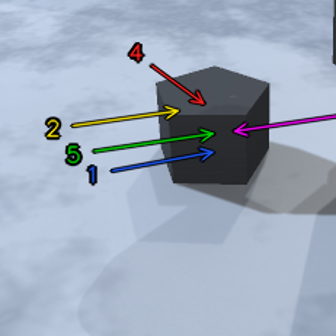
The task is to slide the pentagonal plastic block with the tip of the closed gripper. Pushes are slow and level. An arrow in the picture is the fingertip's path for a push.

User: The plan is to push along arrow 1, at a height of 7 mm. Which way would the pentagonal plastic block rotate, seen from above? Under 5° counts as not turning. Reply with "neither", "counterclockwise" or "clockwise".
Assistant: counterclockwise

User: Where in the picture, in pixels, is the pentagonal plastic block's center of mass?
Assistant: (211, 124)

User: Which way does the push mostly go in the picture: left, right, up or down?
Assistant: right

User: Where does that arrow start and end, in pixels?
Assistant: From (112, 170) to (212, 152)
